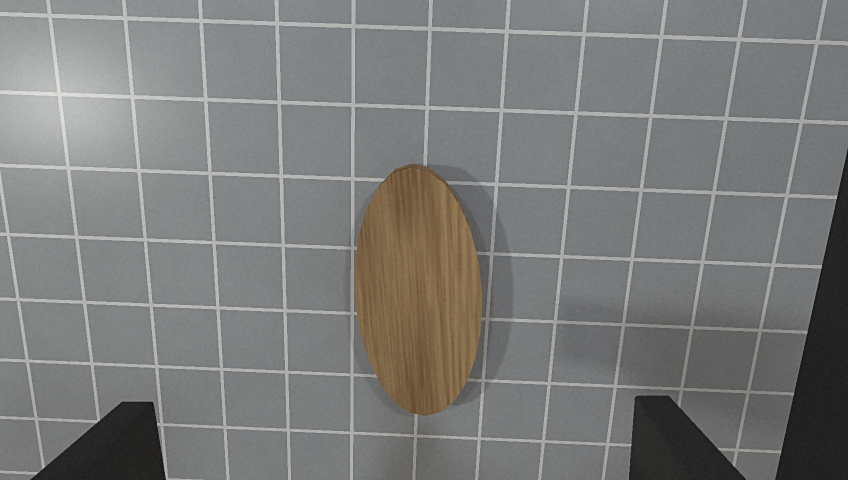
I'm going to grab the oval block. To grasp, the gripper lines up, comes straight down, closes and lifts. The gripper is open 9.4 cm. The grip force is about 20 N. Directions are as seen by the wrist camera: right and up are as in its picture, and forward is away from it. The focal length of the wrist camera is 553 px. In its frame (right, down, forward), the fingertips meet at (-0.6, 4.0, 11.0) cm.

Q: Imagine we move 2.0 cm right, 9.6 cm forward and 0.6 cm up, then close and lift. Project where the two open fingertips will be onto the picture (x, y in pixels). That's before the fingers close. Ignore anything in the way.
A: (334, 333) and (587, 330)

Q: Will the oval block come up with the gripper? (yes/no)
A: yes

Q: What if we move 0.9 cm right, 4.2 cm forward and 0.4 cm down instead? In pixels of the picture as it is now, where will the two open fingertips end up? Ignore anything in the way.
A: (265, 401) and (606, 397)

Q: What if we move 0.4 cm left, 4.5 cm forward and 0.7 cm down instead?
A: (222, 408) and (557, 405)

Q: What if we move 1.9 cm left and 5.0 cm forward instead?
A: (178, 380) and (501, 376)

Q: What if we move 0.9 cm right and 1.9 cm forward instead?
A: (234, 414) and (638, 410)

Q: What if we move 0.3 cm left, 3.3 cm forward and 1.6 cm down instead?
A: (209, 457) and (572, 454)
